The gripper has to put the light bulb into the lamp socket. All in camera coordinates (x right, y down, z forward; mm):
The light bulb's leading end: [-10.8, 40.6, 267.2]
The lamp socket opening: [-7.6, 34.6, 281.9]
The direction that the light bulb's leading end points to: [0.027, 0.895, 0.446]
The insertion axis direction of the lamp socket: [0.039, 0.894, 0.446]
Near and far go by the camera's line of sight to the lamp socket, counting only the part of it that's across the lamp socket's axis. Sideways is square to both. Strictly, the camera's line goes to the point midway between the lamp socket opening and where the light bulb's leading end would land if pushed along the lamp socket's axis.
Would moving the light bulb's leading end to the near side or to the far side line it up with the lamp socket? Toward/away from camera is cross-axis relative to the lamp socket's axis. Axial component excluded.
Far side
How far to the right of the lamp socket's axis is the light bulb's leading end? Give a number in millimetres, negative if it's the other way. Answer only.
-4.2
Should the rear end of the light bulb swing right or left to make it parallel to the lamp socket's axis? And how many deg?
1° left
